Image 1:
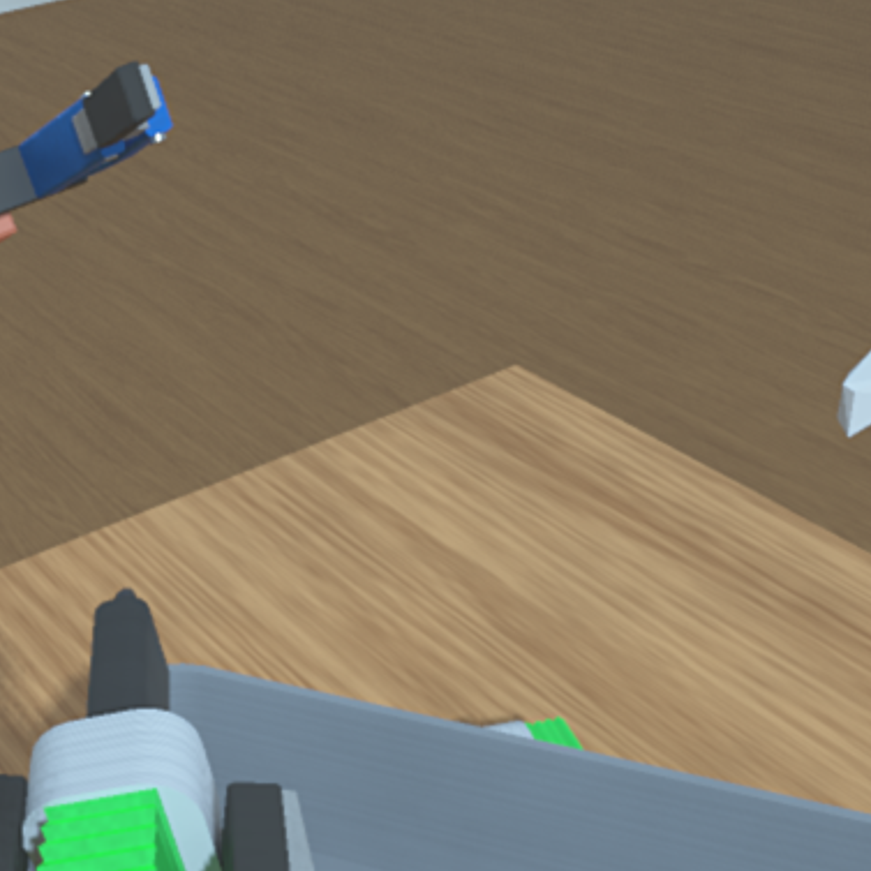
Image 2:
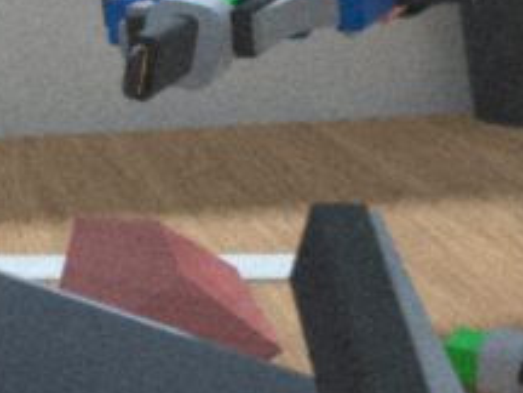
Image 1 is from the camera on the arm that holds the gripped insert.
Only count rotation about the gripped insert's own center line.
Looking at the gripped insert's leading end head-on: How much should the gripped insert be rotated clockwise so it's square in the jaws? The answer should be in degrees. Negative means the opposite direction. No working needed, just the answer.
-16
